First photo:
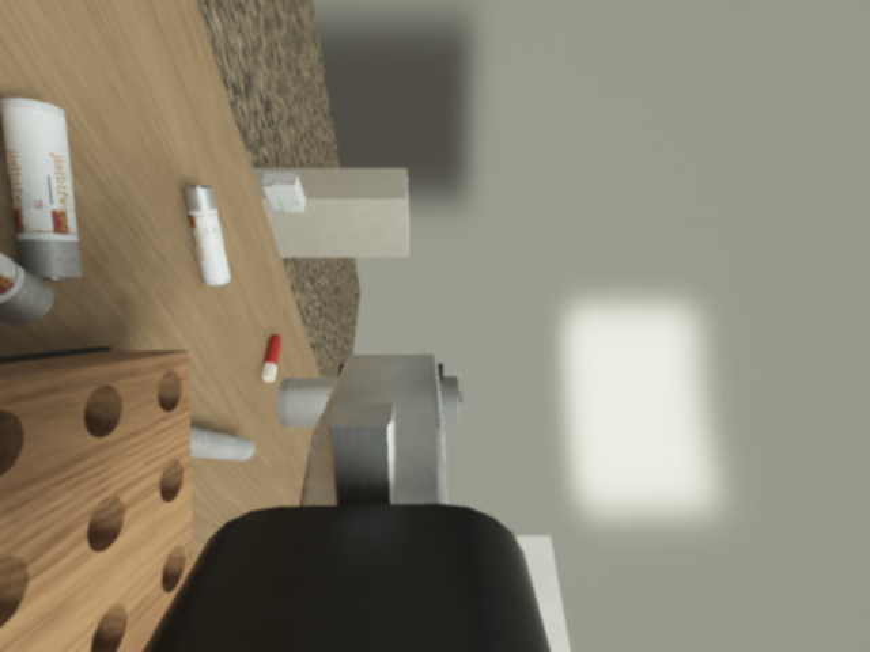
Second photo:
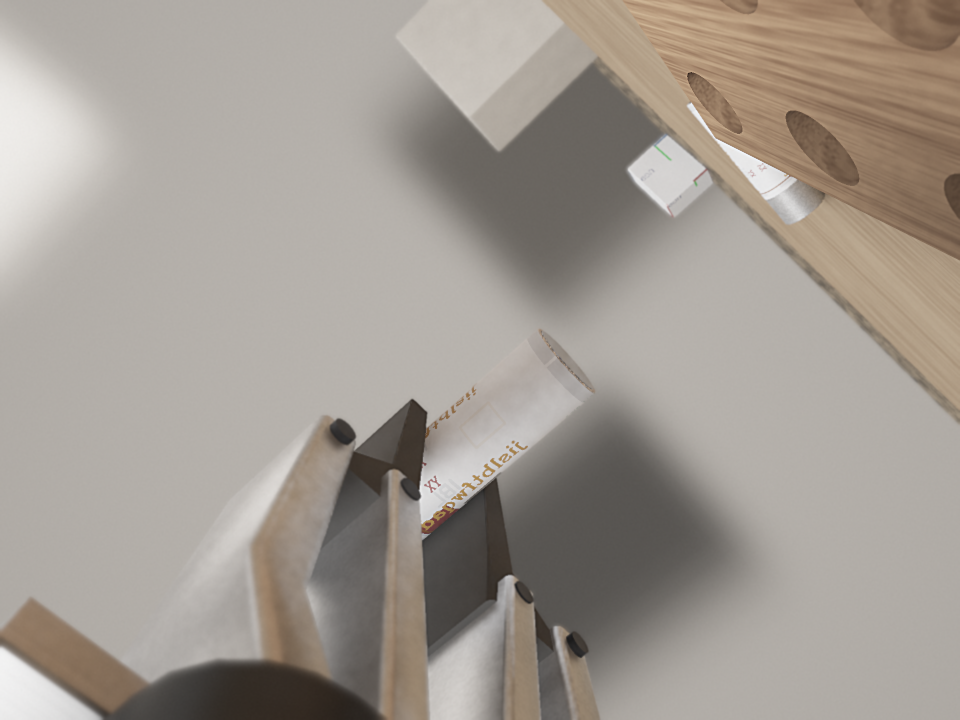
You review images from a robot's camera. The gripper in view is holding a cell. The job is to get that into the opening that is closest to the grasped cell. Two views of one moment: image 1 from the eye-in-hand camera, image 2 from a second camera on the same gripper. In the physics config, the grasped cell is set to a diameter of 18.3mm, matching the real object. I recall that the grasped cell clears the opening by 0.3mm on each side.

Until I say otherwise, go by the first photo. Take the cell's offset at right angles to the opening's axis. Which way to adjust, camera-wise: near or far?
Near.
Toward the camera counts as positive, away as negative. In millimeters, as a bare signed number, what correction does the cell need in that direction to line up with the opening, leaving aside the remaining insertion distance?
4.5
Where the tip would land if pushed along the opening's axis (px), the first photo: (113, 403)
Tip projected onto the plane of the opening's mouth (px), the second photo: (809, 148)
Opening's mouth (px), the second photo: (821, 148)
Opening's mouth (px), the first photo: (104, 411)
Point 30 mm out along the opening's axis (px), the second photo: (696, 257)
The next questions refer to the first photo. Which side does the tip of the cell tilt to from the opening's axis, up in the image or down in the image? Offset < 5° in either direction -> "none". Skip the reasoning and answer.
none
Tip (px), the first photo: (284, 402)
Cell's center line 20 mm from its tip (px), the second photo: (498, 419)
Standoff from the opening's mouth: 6.28 cm
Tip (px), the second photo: (567, 359)
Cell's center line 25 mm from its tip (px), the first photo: (351, 401)
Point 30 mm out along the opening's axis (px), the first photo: (188, 410)
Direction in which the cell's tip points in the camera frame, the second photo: [0.73, -0.66, -0.20]
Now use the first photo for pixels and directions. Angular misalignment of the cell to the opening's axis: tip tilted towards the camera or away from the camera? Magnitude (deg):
0.3° towards
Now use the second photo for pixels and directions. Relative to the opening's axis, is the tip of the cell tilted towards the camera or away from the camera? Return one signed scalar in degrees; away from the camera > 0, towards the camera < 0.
-0.3
